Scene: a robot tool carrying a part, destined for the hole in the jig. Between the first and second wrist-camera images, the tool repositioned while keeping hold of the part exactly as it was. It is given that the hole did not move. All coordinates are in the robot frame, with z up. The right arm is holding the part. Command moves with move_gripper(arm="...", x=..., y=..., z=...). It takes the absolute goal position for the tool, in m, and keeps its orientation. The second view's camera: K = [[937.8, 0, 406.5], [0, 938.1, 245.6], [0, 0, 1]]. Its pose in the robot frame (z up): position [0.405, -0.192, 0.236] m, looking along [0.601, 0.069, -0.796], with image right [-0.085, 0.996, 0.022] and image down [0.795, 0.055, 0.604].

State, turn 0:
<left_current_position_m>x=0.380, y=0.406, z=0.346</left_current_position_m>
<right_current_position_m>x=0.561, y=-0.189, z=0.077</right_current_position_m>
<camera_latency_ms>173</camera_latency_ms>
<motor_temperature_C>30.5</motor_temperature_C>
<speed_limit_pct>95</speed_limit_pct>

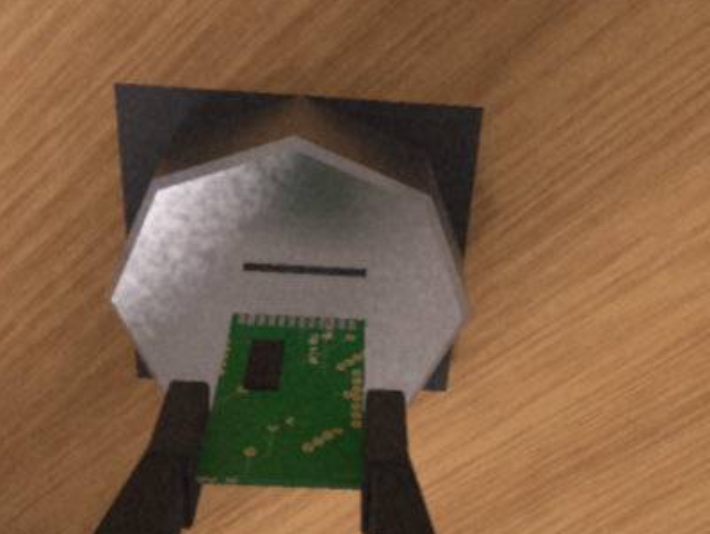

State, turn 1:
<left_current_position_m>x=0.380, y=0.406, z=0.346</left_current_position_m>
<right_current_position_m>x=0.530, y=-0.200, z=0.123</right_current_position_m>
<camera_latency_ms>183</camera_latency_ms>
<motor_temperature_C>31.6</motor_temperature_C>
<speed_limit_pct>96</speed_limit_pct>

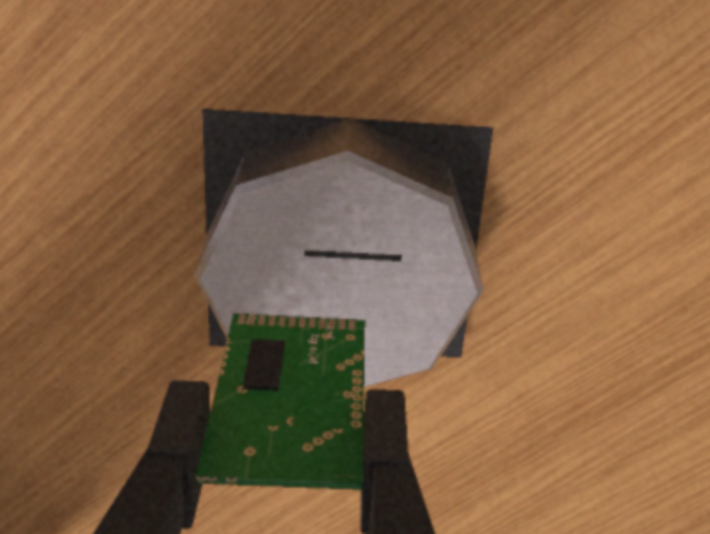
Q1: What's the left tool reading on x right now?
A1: 0.380 m
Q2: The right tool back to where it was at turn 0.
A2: move_gripper(arm="right", x=0.561, y=-0.189, z=0.077)
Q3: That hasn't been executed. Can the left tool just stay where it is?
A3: move_gripper(arm="left", x=0.380, y=0.406, z=0.346)
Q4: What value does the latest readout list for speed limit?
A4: 96%
